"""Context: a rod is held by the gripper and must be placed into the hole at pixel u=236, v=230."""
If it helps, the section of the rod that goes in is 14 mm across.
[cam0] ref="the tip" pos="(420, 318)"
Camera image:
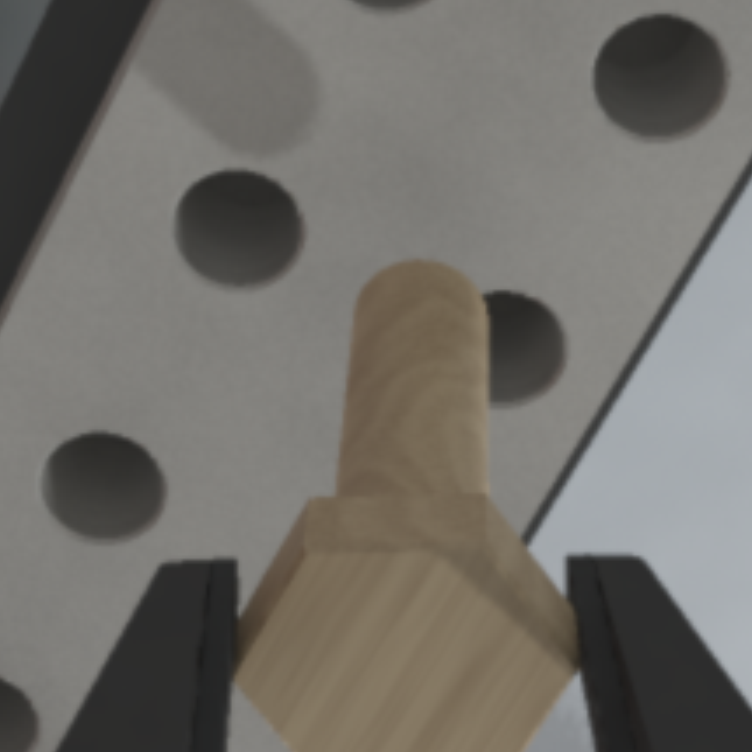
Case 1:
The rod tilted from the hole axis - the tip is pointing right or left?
right
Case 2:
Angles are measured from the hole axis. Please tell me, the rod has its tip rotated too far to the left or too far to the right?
Too far to the right.
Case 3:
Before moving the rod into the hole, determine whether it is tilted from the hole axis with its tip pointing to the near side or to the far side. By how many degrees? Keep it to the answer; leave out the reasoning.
near side, 3°
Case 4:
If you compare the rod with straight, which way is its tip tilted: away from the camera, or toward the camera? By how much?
Toward the camera, 3 degrees
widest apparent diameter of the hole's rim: 129 px
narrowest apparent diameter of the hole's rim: 116 px
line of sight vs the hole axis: 26°
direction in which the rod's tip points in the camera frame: [0.03, -0.37, 0.93]
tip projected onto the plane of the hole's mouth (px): (419, 250)
